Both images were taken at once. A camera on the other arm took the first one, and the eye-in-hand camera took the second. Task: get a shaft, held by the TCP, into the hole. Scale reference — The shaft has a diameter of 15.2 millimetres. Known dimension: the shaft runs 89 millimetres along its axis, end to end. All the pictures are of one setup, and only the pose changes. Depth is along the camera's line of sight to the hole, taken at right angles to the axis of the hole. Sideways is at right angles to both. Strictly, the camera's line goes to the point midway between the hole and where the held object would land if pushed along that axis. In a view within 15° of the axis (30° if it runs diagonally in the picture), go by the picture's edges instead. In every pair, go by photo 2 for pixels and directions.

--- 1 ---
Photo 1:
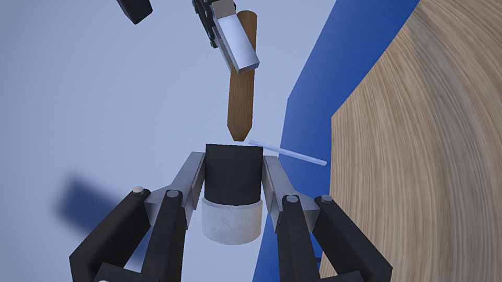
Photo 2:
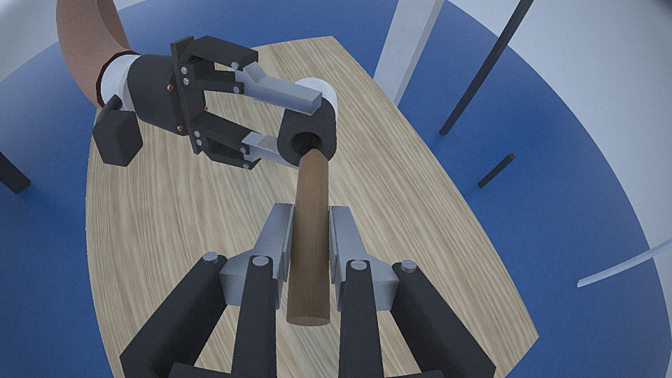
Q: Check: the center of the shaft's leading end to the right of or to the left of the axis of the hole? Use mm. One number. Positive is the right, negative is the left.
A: 4.7

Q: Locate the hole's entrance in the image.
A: (306, 146)

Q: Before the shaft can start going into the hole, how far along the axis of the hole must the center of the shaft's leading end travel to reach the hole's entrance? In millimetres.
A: 2.5 mm

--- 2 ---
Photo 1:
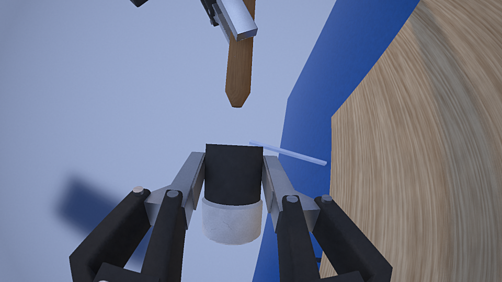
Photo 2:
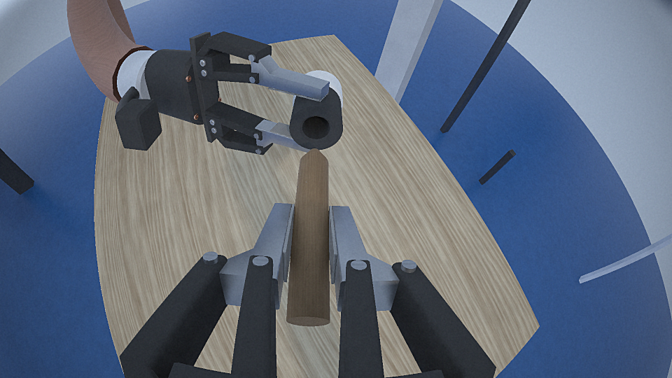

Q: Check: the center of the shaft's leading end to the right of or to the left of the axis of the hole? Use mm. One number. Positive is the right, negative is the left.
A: 0.0

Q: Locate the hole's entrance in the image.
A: (316, 129)

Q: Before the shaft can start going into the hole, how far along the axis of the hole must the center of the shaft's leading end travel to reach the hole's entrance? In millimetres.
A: 22.6 mm

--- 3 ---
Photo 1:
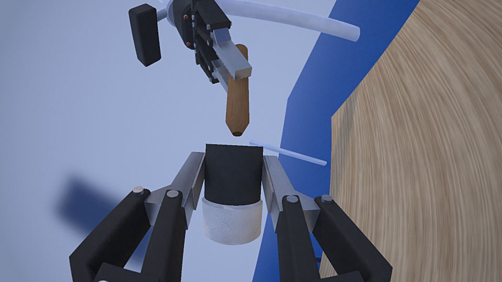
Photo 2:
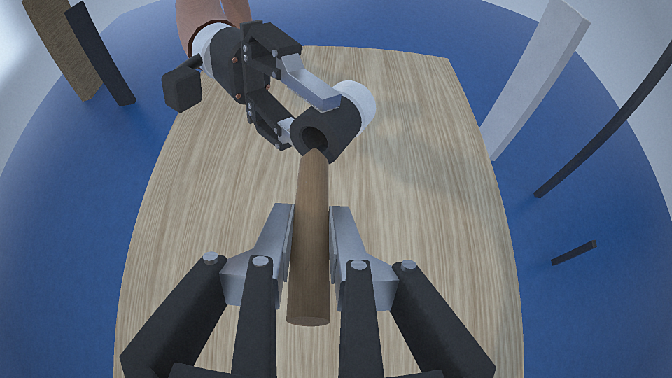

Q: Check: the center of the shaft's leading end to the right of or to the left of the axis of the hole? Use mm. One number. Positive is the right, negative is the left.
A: 4.9

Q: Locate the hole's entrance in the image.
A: (313, 141)

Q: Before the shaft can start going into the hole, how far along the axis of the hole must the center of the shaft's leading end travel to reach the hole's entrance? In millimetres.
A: 6.8 mm
